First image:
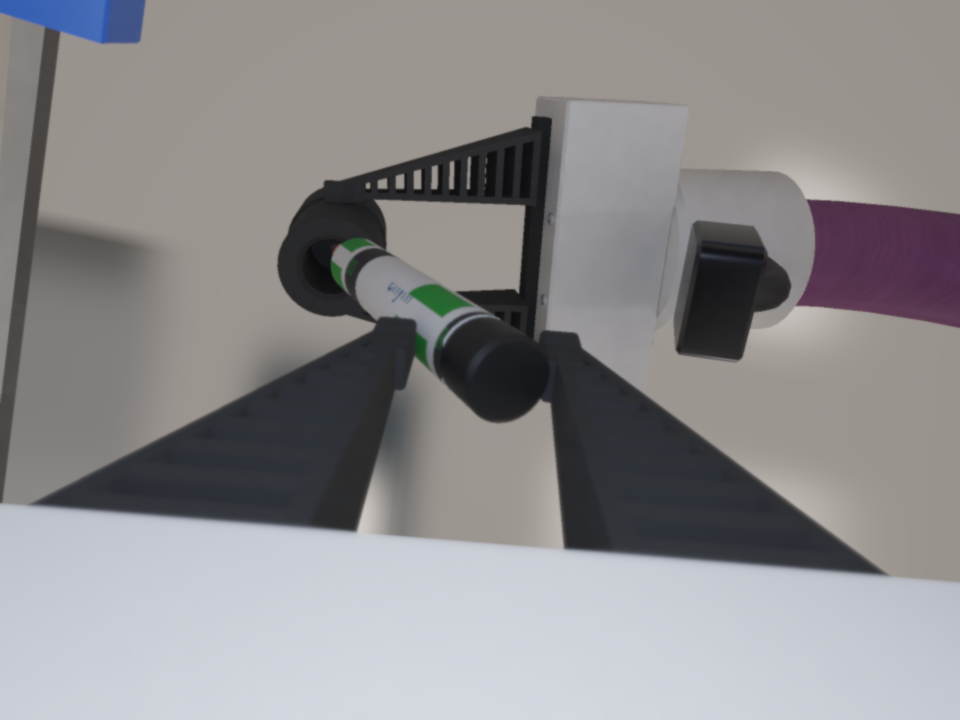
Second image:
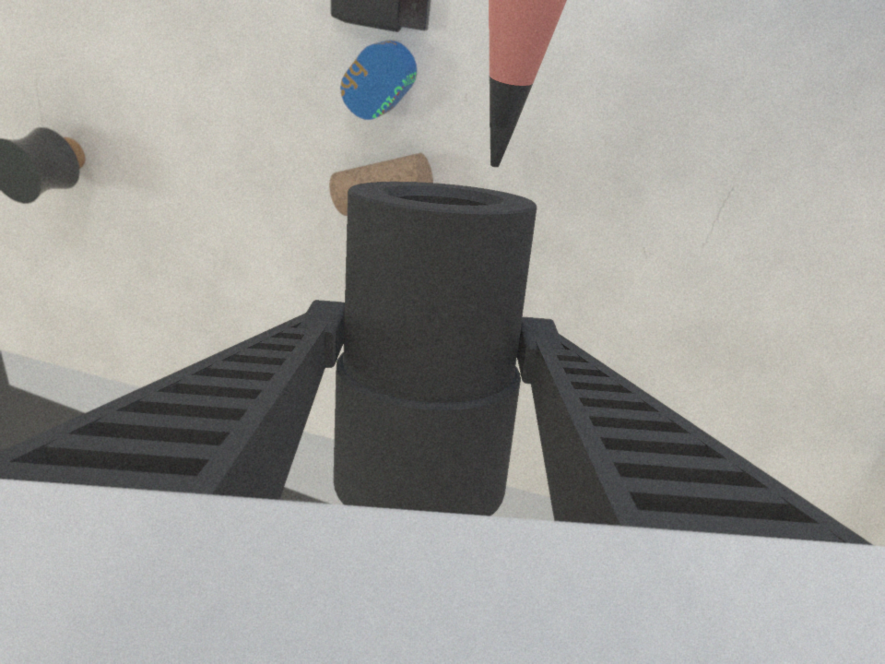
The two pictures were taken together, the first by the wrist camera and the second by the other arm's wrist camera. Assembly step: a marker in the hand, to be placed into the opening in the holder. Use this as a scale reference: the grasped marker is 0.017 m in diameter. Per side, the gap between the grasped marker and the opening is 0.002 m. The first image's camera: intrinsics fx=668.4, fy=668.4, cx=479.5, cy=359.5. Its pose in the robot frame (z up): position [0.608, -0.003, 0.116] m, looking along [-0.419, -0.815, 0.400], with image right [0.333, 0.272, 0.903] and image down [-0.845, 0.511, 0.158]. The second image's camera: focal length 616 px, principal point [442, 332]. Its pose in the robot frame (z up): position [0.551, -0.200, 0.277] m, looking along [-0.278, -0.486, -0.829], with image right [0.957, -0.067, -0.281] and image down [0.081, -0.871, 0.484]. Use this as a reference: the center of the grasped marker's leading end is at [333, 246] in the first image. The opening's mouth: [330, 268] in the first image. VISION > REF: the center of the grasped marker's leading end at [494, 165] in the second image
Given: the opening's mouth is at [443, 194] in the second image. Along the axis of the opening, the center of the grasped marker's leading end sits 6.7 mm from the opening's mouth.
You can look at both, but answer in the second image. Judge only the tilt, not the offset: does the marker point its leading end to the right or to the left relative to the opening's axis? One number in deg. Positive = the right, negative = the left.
-3.8
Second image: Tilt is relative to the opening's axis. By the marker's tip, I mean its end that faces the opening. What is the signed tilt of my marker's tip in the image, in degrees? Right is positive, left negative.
-3.8°
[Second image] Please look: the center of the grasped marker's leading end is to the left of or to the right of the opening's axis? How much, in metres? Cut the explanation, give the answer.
0.010 m right
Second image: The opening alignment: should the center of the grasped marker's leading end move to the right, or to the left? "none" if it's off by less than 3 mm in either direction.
left
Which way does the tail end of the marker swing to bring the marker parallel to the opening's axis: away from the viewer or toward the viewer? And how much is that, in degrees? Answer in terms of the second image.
16.8 deg away
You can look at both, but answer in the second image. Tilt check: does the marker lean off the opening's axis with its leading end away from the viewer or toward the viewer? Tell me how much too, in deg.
16.8 deg away
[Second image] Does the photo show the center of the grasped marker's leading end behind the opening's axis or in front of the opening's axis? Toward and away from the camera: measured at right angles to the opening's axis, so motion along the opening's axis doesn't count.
in front
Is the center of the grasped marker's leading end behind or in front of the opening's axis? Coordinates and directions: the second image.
in front
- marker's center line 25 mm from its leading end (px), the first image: [350, 260]
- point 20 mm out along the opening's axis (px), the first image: [325, 283]
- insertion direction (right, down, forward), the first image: [-0.13, -0.39, 0.91]
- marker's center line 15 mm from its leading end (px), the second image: [509, 87]
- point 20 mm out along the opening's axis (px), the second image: [451, 89]
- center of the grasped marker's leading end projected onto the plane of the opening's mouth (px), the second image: [491, 200]
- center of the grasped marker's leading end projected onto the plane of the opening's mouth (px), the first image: [334, 242]
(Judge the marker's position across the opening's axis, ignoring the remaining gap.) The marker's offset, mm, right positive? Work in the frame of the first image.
2 mm
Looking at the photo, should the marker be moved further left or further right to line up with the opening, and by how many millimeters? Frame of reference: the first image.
Further left, 2 mm
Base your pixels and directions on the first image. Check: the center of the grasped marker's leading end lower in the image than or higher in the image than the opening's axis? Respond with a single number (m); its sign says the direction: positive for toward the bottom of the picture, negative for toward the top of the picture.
-0.010
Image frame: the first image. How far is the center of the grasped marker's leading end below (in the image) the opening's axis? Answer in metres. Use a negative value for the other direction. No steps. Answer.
-0.010
